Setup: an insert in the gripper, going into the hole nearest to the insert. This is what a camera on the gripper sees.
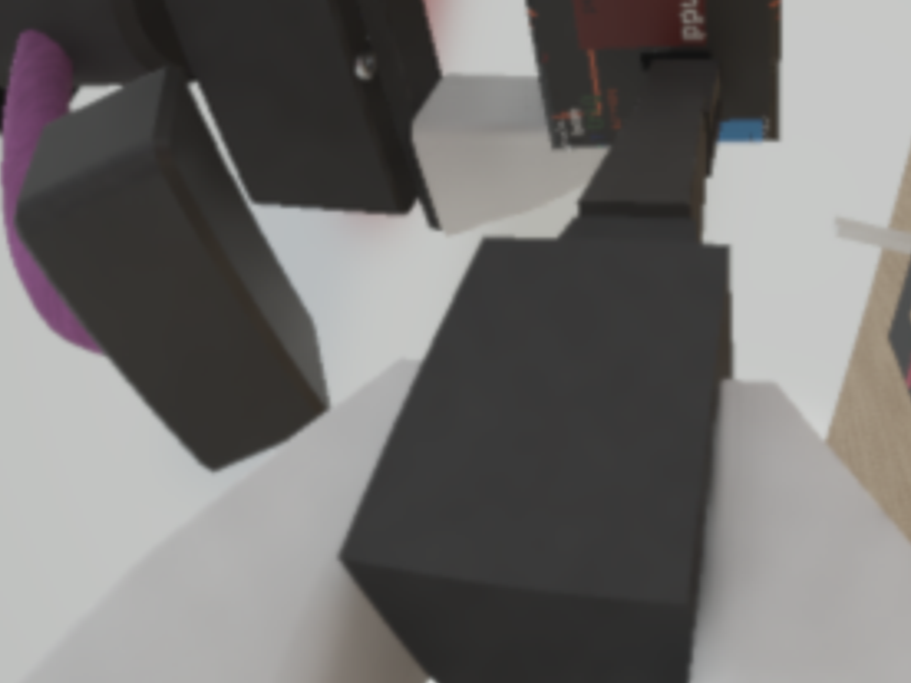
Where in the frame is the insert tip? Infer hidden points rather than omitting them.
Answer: (688, 88)
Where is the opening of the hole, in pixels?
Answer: (677, 81)
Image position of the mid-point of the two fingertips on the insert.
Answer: (593, 437)
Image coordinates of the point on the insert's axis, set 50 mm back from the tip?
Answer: (629, 308)
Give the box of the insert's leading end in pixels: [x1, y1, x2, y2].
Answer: [655, 59, 720, 117]
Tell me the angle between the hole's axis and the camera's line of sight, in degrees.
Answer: 33°
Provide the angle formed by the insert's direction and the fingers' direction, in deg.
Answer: 0°
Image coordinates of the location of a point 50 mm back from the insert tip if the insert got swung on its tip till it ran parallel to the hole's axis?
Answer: (679, 349)
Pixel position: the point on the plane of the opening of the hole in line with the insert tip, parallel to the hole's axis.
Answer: (688, 84)
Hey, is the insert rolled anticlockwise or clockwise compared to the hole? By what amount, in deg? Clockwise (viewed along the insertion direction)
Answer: 0°
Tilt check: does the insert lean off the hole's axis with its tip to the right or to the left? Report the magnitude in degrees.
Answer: Right, 6°
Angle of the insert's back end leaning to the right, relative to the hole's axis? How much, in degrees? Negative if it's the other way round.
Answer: -6
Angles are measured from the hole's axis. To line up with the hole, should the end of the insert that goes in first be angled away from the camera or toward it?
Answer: toward
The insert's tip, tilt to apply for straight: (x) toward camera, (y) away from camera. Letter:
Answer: x
